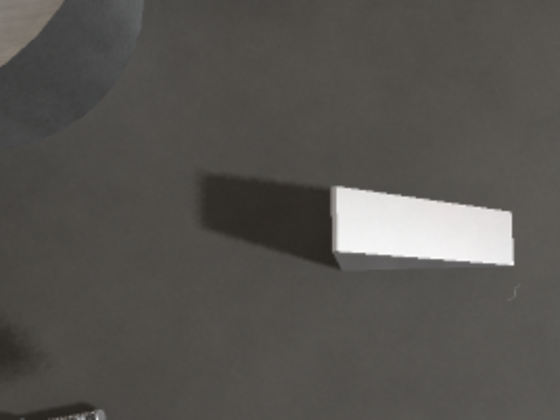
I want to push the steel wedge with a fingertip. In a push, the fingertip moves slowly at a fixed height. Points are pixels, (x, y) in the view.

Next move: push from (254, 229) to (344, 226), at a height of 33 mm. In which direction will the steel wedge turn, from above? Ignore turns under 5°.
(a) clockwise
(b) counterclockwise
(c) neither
c
